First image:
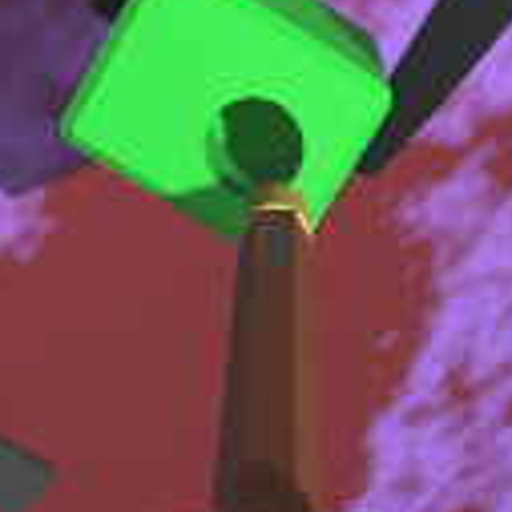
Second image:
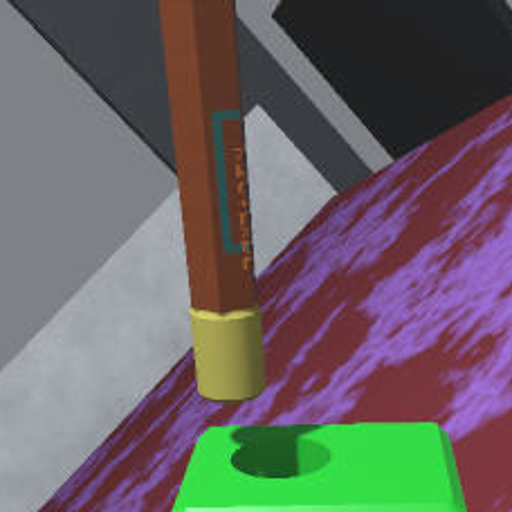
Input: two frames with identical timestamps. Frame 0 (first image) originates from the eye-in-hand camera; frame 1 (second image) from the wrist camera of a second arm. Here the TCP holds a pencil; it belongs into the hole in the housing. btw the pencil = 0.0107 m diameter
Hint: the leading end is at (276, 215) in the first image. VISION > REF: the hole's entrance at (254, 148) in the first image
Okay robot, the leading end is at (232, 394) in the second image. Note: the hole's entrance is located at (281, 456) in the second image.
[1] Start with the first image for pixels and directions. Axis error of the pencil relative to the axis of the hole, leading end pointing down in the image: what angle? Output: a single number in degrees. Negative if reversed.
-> 0

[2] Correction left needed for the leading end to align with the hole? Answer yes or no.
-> Yes

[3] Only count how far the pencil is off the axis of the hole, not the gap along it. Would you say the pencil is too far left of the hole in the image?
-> No

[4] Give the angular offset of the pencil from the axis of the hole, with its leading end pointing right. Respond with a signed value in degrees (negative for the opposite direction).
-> 0

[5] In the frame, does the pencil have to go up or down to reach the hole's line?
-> It has to go up in the frame.

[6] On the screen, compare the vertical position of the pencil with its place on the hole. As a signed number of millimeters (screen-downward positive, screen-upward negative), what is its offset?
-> +8.6 mm
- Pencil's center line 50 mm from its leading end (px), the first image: (273, 314)
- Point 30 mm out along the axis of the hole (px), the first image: (249, 195)
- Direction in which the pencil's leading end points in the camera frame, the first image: [-0.04, -0.44, 0.90]
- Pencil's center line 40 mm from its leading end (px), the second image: (208, 120)
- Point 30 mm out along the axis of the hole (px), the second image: (268, 265)
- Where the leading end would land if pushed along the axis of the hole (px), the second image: (237, 444)
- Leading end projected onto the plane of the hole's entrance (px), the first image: (276, 201)

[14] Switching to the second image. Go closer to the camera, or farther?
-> Closer.
